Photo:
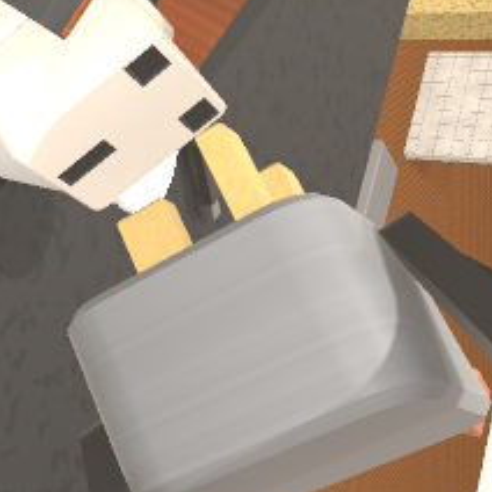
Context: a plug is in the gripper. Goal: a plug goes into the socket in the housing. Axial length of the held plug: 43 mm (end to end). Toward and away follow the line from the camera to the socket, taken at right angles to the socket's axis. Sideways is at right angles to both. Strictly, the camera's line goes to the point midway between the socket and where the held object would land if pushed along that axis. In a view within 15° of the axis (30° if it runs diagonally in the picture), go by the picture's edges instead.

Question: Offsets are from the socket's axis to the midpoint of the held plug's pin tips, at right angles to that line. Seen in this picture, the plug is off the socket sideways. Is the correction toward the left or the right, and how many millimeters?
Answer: Toward the left, 2.4 mm
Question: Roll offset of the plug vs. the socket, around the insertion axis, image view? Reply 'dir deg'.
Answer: ccw 5
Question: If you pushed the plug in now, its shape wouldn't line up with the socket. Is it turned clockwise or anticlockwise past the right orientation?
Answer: It's turned anticlockwise past it.
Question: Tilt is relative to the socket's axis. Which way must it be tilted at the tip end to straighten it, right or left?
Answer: left
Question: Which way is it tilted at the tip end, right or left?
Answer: right
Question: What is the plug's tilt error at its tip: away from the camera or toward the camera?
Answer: The tip is off by 2° toward the camera.
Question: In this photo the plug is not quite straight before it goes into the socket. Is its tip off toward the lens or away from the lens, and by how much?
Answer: Toward the lens, 2°
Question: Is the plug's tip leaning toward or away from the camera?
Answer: It's leaning toward the camera.
